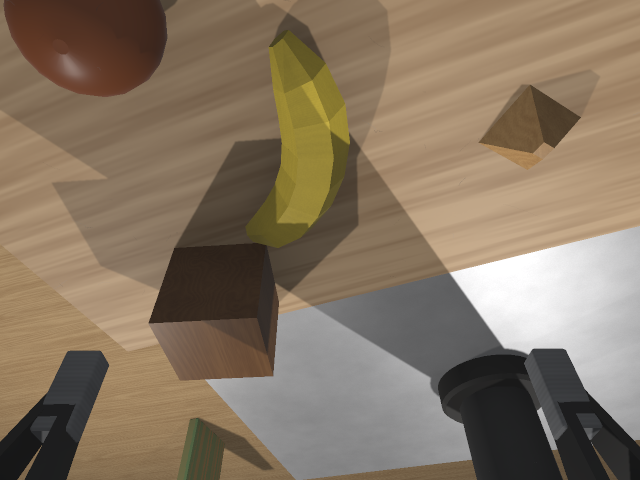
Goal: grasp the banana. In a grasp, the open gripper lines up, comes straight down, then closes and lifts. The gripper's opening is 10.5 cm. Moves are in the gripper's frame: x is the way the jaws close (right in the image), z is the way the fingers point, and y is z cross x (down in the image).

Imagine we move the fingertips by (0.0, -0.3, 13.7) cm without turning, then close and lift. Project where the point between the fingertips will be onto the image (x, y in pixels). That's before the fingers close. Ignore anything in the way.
(317, 101)

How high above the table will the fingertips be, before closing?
0.5 cm

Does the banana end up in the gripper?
Yes

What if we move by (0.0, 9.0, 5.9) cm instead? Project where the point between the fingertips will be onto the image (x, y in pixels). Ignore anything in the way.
(317, 354)

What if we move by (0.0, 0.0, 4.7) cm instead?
(317, 232)

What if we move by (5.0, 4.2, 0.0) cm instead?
(475, 430)

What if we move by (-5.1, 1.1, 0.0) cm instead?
(125, 380)
